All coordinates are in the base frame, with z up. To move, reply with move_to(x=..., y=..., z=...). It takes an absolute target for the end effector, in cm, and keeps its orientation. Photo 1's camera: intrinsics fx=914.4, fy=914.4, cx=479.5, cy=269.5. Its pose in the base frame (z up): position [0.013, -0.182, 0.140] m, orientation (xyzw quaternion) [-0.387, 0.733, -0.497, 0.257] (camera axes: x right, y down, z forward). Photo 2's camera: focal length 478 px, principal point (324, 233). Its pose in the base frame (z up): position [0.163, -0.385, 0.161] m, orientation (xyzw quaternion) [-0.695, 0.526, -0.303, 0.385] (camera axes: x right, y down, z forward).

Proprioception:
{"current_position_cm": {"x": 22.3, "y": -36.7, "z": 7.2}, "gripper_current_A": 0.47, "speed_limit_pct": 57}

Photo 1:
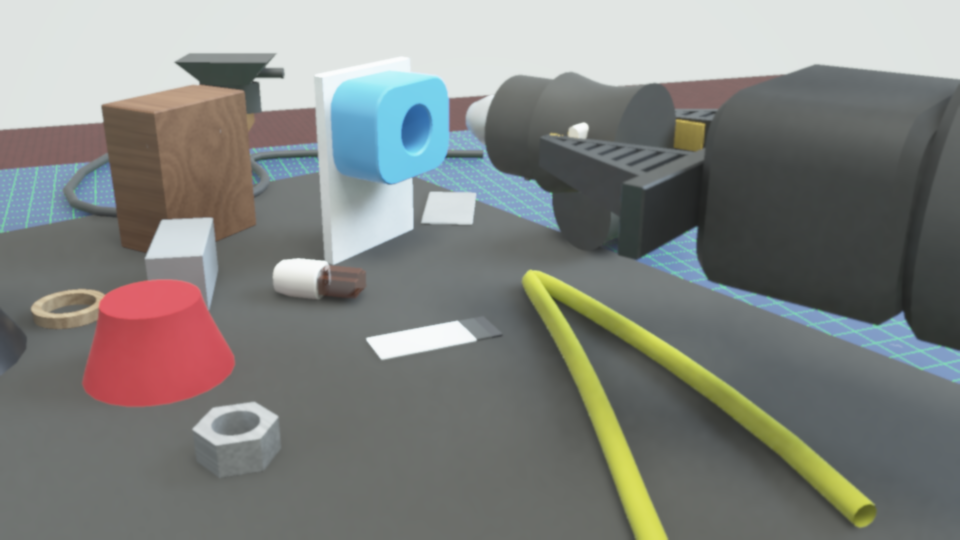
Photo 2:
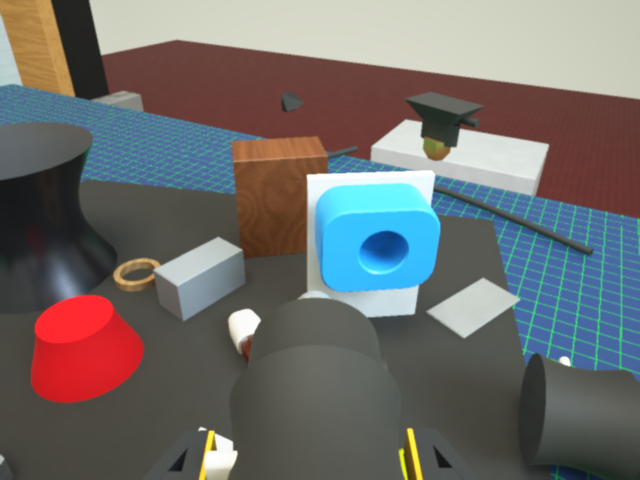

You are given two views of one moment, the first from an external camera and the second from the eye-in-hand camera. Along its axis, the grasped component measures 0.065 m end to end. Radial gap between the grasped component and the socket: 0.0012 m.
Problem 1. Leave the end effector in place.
move_to(x=22.3, y=-36.7, z=7.2)
